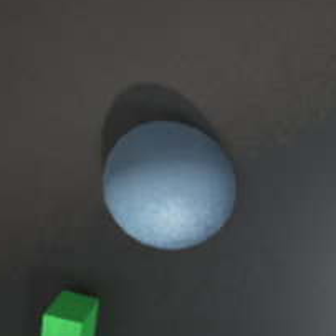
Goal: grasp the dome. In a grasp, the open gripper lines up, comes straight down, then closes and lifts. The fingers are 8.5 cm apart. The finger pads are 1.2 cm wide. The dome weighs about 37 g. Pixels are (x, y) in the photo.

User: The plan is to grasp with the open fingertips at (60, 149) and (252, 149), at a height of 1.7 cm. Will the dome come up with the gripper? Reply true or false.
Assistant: false
